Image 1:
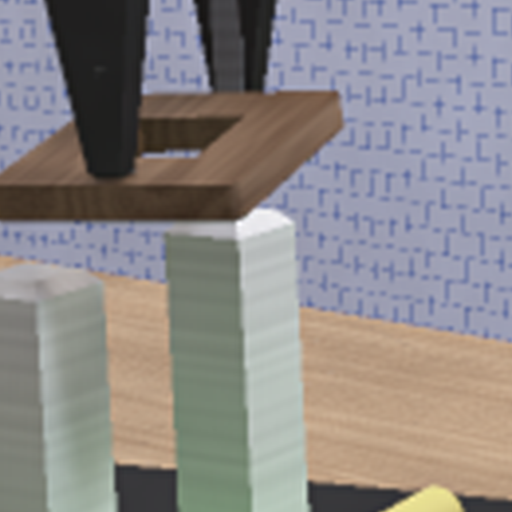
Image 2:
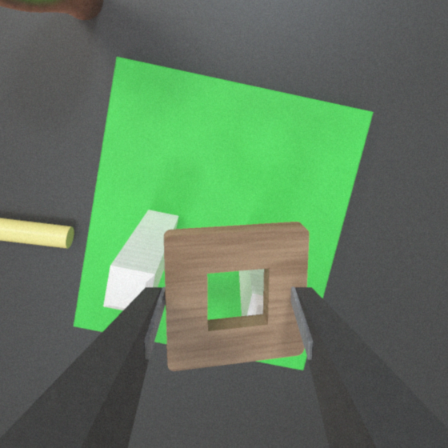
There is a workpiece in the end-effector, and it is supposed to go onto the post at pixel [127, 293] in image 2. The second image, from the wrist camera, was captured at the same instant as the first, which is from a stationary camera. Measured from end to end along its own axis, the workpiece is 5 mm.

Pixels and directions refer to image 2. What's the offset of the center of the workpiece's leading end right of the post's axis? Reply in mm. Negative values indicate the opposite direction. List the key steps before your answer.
Leading end at [234, 289], post at [127, 293]
Gap along the axis ≈ 11.4 mm
Pushed straight on, it lands at [234, 270]
Its miss has a component of 97.6 px right
Scale that way ≈ 3.49 px/mm
Offset = 97.6 / 3.49 = 28.0 mm
=> 28.0

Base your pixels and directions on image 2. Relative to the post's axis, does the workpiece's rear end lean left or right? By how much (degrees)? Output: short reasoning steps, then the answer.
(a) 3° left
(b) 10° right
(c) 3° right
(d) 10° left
Leading end at [234, 289]
10 mm back along its center line: [243, 311]
If it were straight, that would be at [235, 310]
The difference has a component of 7.8 px right
At about 4.27 px/mm, that's 7.8 / 4.27 = 1.8 mm
Its rear end leans asin(1.8 / 10) = 10° that way, so its leading end points left
=> b

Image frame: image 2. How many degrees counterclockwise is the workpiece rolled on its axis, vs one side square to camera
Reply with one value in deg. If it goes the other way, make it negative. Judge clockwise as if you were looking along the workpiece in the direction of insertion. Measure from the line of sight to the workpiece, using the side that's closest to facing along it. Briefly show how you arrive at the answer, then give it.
Across its leading end, its midline runs from [165, 296] to [299, 283]
Square to the camera, that would run from [170, 317] to [296, 263]
So it's rolled about 20° clockwise
=> -20

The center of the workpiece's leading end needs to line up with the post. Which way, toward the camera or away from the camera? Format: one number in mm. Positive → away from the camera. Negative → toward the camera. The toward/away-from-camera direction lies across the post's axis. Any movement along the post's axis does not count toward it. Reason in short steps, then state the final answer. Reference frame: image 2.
Image 2: leading end at [234, 289], post at [127, 293]
Image 1: leading end at [173, 172], post at [228, 213]
Let g be the gap along the axis, d the offset away from image 2's camera, and s the offset to the right in image 2
s ≈ 28.0 mm
In image 2 it looks -11.6 mm out along the axis: 0.51 g + 0.84 d - 0.19 s = -11.6
In image 1 it looks 5.6 mm out along the axis: 0.98 g + 0.12 d - 0.14 s = 5.6
Solving: g = 11.5 mm, d = -14.4 mm
=> 14.4

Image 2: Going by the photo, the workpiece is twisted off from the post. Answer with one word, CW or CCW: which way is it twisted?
CCW

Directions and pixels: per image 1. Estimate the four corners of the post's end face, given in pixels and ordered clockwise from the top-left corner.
[183, 217], [222, 205], [274, 209], [235, 221]

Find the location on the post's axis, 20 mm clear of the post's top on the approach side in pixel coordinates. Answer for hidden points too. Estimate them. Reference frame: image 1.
[221, 72]

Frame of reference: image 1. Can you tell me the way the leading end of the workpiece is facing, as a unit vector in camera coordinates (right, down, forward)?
[0.14, 0.96, 0.25]

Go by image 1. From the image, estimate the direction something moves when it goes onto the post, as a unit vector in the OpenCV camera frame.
[0.04, 0.99, 0.10]

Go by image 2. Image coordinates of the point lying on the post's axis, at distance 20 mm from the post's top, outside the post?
[106, 335]

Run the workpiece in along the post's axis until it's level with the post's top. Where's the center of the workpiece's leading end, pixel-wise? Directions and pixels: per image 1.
[177, 259]

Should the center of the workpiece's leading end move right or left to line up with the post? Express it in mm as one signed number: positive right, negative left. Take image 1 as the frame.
7.2
